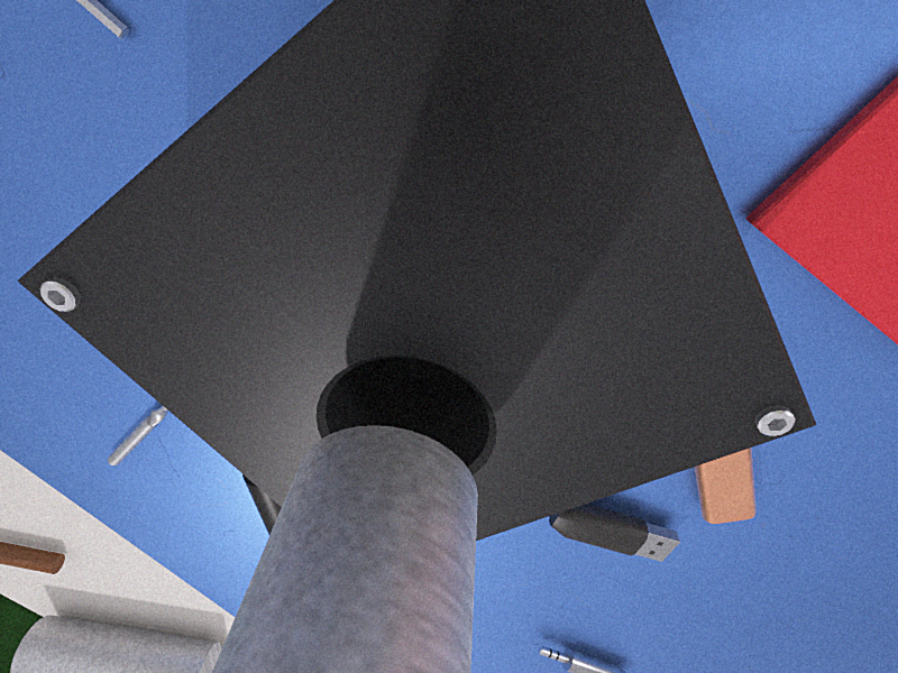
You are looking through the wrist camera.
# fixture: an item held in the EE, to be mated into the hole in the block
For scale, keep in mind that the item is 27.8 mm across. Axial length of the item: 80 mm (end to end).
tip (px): [387, 493]
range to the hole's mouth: 9.4 cm
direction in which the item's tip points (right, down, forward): [0.08, -0.55, 0.83]
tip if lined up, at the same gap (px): [391, 494]
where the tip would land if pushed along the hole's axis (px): [401, 429]
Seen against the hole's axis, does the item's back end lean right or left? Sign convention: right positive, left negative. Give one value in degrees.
0
